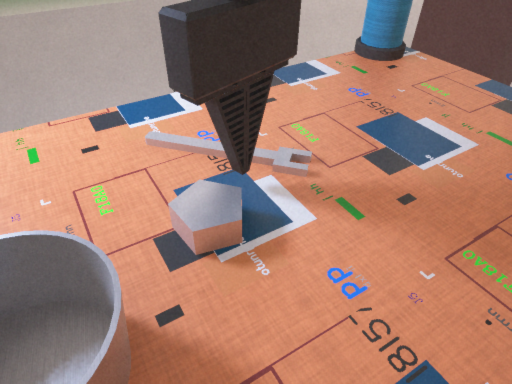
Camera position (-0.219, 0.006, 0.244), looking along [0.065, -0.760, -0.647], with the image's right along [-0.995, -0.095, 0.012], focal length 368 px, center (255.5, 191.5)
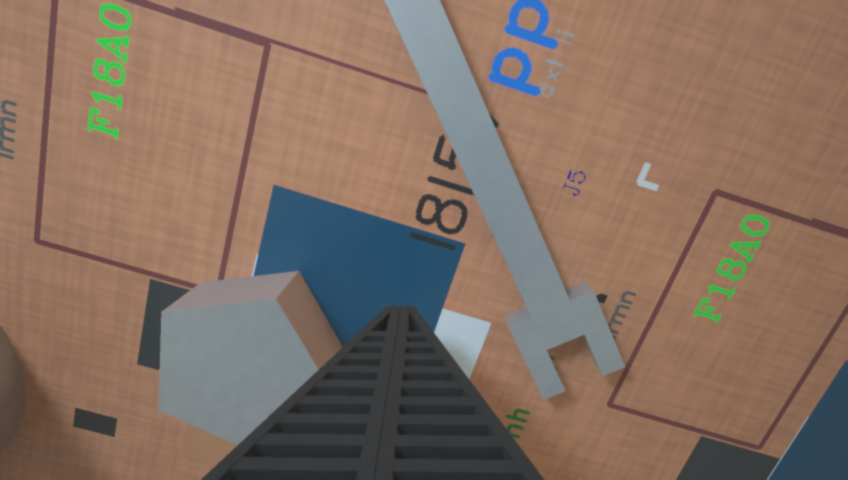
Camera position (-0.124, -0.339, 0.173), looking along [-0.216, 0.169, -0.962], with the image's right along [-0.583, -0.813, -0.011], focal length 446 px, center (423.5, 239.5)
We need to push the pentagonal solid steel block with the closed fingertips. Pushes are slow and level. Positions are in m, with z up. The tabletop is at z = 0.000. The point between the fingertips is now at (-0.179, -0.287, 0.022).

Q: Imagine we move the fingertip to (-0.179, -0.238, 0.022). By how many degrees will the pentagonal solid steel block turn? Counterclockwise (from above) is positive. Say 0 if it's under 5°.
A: -26

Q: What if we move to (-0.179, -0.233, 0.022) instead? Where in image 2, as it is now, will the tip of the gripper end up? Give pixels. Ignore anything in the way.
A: (290, 395)

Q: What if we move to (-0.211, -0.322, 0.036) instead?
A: (537, 358)
